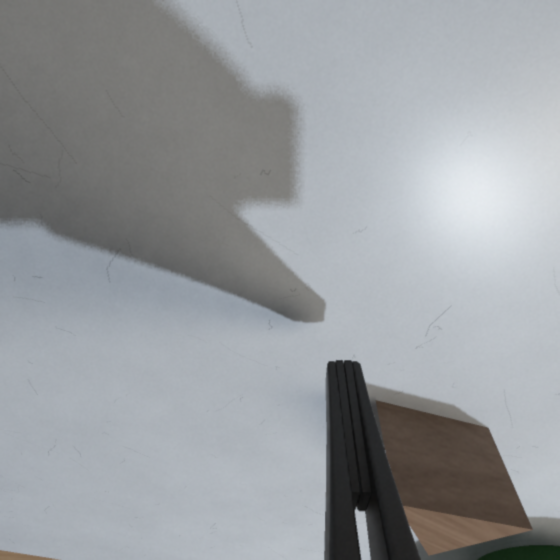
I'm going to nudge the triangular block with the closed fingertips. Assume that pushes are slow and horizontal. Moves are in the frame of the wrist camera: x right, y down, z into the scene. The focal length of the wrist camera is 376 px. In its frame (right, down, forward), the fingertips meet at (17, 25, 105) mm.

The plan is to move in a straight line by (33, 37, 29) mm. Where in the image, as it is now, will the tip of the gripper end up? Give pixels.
(422, 454)

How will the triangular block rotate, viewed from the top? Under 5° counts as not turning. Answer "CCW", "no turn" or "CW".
CCW
